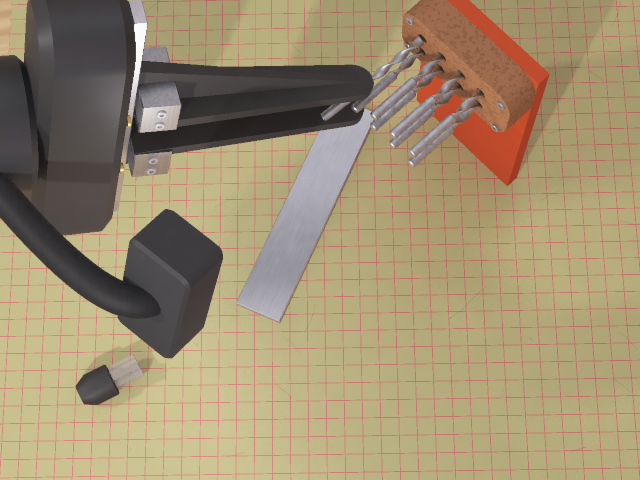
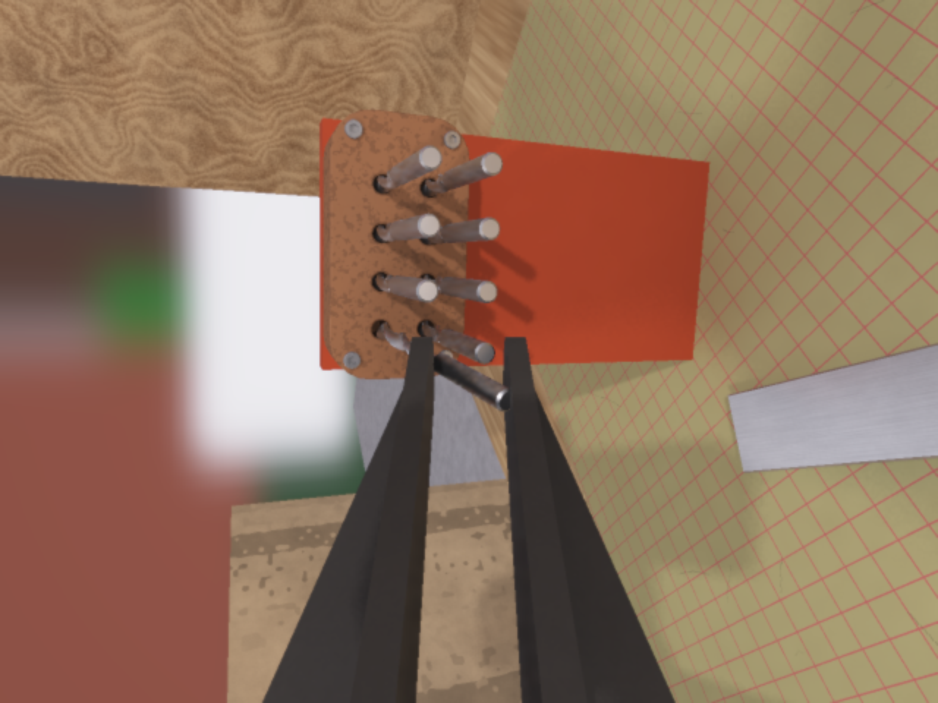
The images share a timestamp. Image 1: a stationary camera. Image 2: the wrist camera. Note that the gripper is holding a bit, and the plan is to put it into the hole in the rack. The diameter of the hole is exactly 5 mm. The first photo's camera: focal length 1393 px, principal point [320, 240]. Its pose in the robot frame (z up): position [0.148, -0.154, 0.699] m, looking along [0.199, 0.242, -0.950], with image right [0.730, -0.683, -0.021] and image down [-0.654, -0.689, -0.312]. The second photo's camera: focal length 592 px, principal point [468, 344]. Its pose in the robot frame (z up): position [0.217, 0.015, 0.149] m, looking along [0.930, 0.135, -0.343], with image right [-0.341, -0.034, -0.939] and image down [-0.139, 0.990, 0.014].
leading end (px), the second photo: [381, 329]
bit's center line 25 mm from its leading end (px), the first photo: [378, 73]
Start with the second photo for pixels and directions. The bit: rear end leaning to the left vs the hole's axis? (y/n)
no
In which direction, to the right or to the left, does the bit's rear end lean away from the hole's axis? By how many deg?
11 degrees right
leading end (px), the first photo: [421, 40]
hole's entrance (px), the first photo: [422, 39]
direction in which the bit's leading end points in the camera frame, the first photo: [0.78, -0.62, -0.02]
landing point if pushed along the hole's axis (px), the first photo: [422, 39]
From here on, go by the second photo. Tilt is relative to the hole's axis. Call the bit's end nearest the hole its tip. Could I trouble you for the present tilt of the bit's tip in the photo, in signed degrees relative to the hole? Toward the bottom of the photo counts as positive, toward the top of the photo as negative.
-7°
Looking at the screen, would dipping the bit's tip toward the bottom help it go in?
Yes
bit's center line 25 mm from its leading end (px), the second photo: [425, 354]
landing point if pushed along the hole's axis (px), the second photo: [381, 329]
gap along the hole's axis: 0.7 mm
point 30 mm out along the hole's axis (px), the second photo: [409, 345]
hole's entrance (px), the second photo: [381, 329]
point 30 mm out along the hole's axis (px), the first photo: [375, 80]
